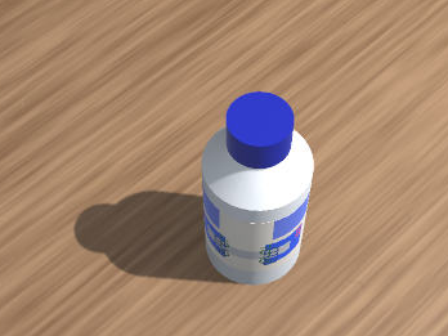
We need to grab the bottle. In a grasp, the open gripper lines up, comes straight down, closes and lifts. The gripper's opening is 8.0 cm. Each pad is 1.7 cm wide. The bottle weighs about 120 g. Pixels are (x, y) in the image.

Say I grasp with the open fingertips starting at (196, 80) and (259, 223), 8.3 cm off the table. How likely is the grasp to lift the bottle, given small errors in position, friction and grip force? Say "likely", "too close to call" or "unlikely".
too close to call
